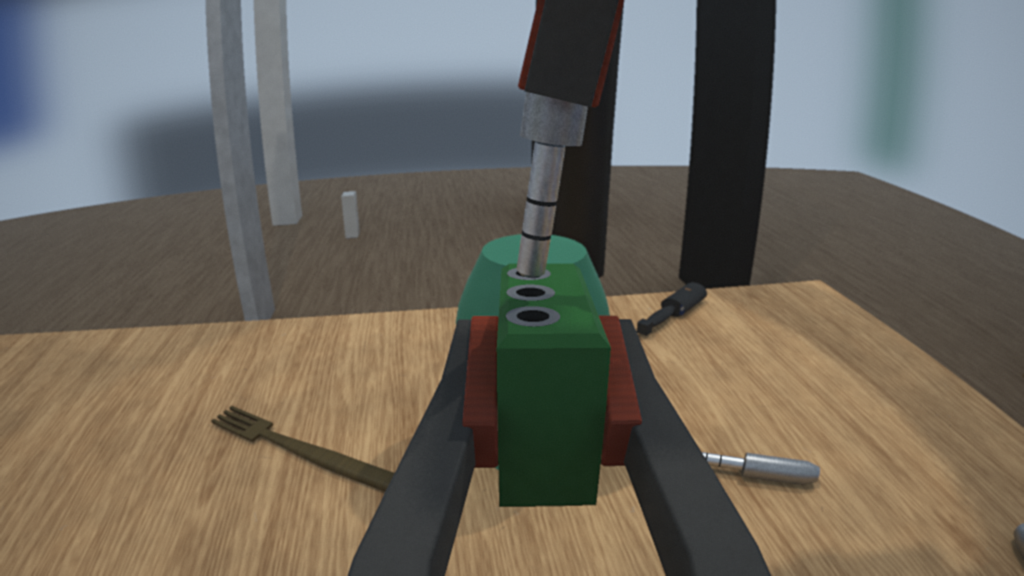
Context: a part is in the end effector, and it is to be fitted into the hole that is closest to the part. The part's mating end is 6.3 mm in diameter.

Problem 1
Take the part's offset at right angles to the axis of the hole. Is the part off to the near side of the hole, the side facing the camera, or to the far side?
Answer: near
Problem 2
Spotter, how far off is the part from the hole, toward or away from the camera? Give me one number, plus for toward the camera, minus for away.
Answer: +4.0 mm
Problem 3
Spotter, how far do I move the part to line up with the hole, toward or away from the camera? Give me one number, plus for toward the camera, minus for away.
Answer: -4.0 mm
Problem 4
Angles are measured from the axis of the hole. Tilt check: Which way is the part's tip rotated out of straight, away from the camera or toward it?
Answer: The tip is rotated 4° away from the camera.
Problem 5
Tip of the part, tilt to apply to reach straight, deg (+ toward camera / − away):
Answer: 4°
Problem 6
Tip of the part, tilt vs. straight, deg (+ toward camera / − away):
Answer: -4°
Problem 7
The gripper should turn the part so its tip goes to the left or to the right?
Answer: So the tip goes to the right.
